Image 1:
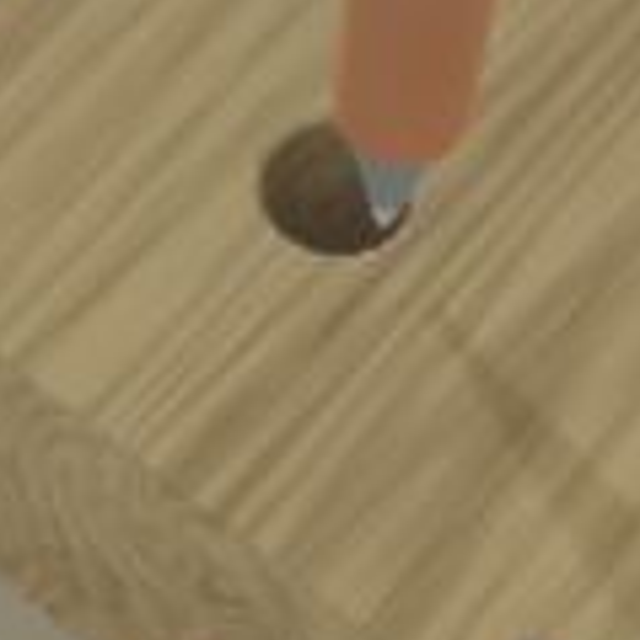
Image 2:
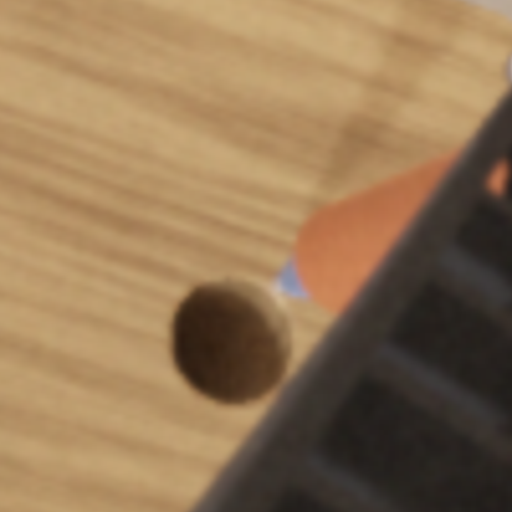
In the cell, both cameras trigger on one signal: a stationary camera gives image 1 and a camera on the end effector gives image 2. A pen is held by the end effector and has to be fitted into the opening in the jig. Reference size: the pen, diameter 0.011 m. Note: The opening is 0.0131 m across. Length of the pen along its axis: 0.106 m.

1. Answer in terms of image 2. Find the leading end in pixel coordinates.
(277, 285)

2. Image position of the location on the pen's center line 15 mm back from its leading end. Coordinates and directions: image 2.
(332, 265)

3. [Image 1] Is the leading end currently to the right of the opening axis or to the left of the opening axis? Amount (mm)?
4.2 mm right

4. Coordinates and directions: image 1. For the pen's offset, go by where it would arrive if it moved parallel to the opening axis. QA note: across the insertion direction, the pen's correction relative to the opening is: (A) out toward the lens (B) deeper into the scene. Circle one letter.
B

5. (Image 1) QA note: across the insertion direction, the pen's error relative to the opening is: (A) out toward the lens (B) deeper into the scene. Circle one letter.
A

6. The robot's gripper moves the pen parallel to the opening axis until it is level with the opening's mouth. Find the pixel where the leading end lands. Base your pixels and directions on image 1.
(380, 241)

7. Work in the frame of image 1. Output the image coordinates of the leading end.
(383, 221)

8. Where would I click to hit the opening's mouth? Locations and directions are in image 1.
(338, 185)

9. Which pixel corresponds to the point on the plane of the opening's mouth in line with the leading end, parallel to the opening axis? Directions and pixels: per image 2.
(265, 290)

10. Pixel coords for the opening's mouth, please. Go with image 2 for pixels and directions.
(233, 340)

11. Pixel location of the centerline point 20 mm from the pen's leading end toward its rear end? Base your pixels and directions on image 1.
(403, 97)

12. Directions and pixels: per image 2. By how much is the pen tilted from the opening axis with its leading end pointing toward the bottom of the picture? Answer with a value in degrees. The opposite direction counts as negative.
0.0

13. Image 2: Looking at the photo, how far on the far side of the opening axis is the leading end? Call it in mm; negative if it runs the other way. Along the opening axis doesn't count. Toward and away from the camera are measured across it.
+5.1

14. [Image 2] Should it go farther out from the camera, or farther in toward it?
Farther in toward the camera, 5.1 mm.
